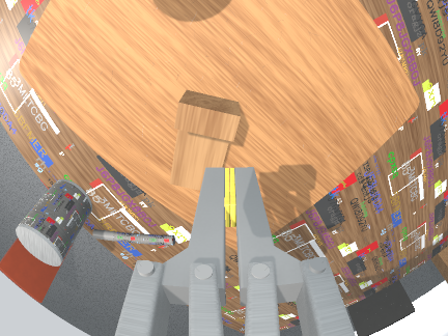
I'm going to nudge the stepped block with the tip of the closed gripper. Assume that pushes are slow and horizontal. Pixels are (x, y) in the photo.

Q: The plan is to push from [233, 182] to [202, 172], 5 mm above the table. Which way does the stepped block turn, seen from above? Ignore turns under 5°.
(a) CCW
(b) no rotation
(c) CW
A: c
